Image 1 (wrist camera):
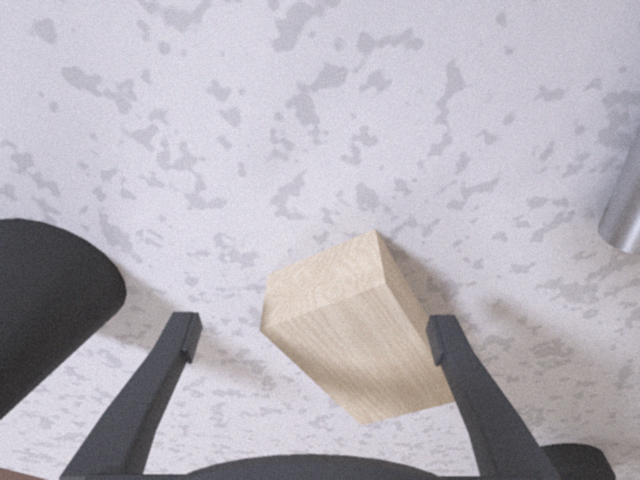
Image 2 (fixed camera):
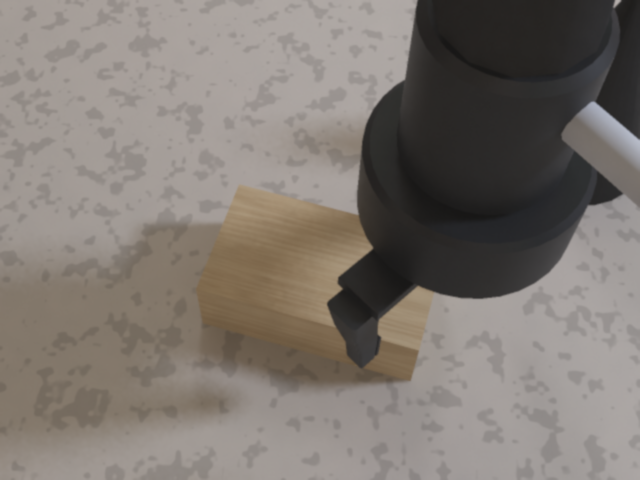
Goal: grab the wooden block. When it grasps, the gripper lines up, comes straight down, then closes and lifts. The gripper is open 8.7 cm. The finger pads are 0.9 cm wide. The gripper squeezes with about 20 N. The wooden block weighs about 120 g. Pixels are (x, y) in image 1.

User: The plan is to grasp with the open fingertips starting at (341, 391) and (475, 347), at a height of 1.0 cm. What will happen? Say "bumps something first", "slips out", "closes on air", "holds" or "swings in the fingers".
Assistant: holds
